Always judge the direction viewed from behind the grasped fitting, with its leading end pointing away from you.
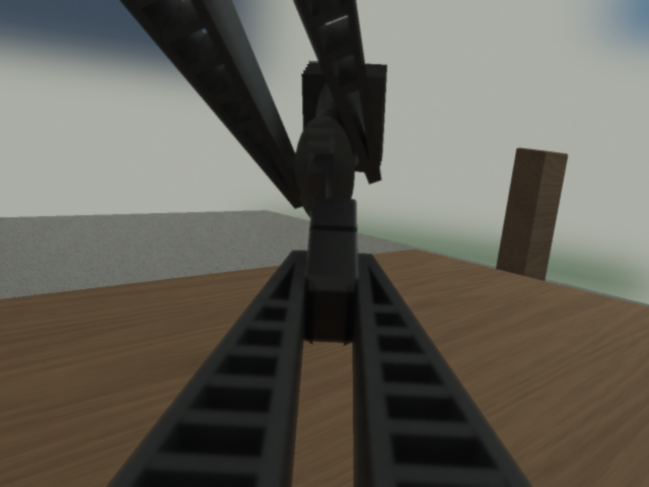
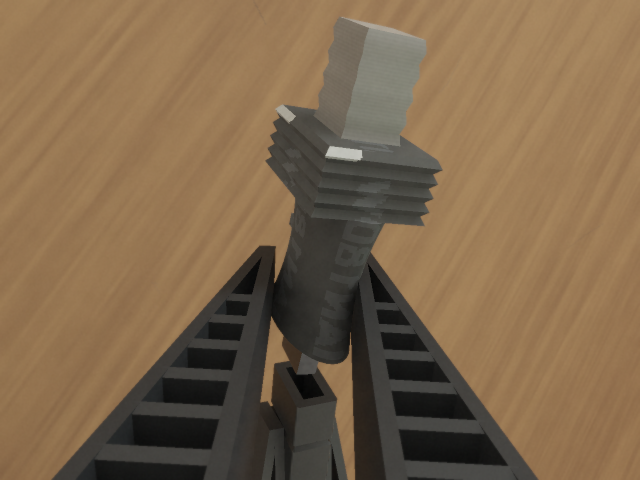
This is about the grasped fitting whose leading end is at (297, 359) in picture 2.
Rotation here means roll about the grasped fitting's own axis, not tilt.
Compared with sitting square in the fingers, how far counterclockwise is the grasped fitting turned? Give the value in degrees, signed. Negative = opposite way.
21
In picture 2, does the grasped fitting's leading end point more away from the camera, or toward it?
away
